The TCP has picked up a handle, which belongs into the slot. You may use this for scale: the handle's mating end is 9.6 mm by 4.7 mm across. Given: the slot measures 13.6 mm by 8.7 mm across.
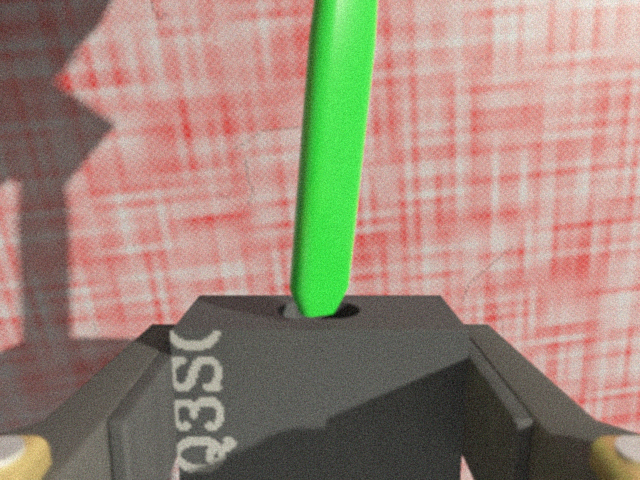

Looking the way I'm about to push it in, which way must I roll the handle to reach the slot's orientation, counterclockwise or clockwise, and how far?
Clockwise, 29.6°.

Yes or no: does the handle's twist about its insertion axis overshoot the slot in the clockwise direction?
No

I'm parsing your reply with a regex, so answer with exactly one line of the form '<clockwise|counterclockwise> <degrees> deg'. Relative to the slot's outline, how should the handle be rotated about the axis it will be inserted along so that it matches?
clockwise 29.6 deg

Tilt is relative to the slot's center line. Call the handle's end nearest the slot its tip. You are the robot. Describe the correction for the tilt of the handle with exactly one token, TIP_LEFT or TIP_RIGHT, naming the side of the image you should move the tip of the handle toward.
TIP_RIGHT

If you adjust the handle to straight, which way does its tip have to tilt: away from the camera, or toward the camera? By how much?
Toward the camera, 3.4 degrees

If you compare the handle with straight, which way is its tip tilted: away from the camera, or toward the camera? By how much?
Away from the camera, 3.4 degrees

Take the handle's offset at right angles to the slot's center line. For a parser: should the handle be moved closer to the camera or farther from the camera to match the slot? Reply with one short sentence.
It should be moved farther from the camera.

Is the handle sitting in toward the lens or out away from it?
in

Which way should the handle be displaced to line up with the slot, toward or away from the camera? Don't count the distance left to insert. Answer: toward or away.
away
